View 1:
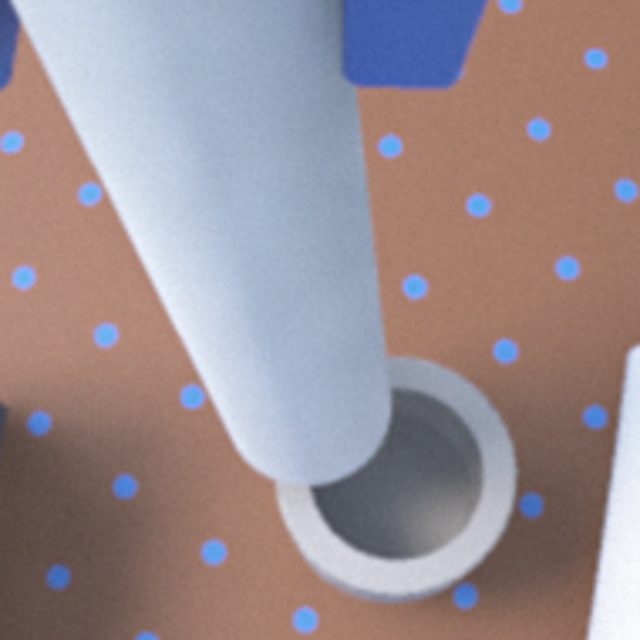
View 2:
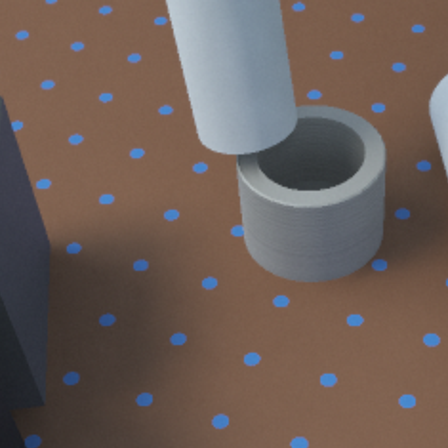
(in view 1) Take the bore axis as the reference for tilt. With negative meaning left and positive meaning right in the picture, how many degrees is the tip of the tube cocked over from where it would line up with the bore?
4°

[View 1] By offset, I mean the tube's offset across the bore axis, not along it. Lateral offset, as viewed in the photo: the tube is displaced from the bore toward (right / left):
Left

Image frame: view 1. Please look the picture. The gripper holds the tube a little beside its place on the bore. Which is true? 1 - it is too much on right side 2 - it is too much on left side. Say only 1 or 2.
2

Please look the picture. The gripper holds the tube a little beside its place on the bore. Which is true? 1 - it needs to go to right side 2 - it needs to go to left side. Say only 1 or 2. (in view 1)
1

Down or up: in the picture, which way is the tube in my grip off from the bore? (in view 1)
up

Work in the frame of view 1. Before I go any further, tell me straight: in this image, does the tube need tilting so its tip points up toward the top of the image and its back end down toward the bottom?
Yes

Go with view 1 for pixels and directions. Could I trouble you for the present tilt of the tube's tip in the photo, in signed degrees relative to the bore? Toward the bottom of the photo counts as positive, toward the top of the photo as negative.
+8°

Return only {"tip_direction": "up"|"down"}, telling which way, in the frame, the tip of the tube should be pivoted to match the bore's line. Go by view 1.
{"tip_direction": "up"}
